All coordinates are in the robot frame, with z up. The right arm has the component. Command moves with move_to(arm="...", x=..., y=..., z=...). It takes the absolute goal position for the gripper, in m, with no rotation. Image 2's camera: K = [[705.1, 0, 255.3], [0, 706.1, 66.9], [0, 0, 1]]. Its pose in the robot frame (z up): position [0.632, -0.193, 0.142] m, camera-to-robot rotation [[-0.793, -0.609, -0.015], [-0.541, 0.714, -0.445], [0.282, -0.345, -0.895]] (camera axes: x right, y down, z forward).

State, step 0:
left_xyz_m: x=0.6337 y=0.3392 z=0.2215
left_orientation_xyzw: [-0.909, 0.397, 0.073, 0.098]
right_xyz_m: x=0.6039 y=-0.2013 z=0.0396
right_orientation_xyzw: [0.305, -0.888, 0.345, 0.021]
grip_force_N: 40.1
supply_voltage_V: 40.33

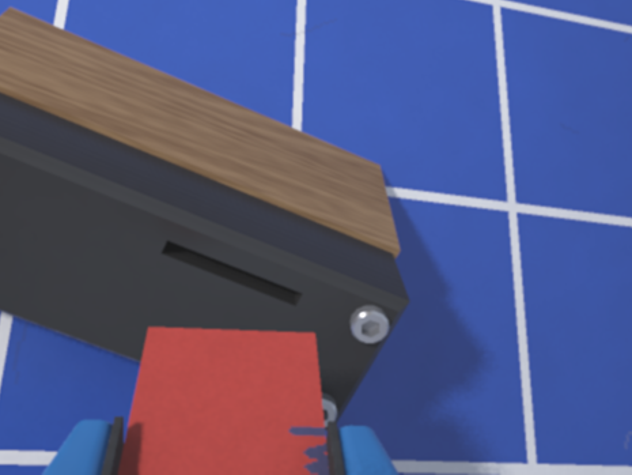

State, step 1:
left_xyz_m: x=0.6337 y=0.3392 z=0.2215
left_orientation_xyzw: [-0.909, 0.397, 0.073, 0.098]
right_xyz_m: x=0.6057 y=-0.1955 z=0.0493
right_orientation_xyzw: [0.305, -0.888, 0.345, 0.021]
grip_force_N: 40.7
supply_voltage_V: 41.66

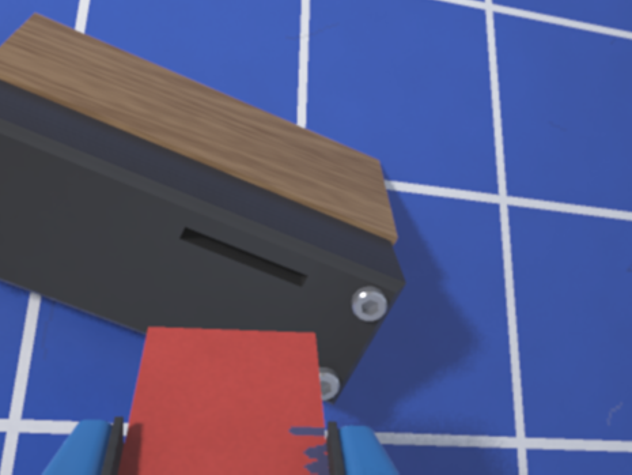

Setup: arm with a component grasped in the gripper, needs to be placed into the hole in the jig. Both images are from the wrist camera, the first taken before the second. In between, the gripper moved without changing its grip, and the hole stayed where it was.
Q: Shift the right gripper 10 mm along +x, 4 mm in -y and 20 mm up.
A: move_to(arm="right", x=0.6157, y=-0.1995, z=0.0693)
